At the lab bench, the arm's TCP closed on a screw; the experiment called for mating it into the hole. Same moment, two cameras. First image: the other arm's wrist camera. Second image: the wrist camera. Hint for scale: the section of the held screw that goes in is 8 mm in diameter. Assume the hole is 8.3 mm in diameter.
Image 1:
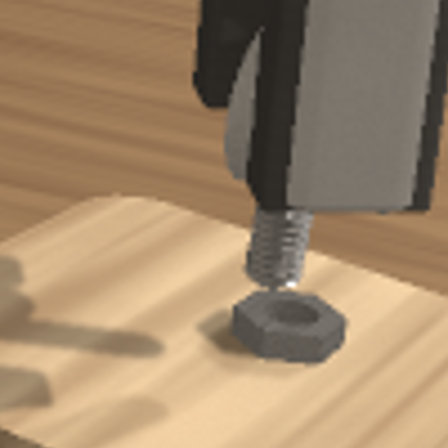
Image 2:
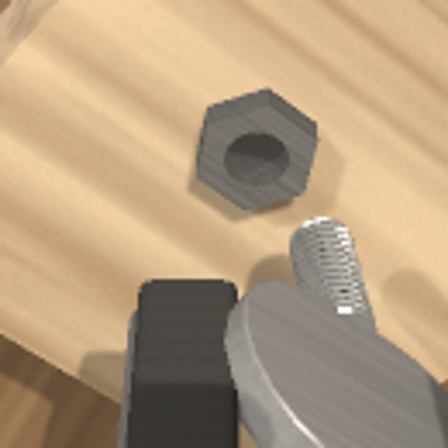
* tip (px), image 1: [272, 275]
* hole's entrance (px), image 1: [290, 312]
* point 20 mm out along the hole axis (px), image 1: [311, 183]
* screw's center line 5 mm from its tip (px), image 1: [278, 243]
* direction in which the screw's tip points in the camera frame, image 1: [-0.13, 0.90, 0.42]
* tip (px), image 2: [320, 241]
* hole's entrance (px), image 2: [256, 159]
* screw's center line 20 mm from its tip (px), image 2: [347, 354]
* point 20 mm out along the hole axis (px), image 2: [260, 259]
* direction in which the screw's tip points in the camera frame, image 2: [-0.09, -0.50, 0.86]
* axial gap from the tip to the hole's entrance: 9.2 mm
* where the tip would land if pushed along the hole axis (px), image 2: [315, 197]
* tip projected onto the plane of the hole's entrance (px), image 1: [262, 335]

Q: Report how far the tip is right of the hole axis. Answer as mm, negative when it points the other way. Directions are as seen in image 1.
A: -3.4

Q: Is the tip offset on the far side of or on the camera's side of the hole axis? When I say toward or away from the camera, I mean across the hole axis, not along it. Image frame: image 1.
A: camera's side

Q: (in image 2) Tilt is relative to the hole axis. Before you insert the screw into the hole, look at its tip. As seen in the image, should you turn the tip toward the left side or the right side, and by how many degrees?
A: The right side, 5 degrees

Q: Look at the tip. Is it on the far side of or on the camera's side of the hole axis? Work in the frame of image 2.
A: far side
